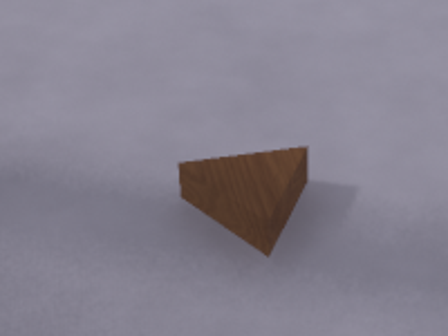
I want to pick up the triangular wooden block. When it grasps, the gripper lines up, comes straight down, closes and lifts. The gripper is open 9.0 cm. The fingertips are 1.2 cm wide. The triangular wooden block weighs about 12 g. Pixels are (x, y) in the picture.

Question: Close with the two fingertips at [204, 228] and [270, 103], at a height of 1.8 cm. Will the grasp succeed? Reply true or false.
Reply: false
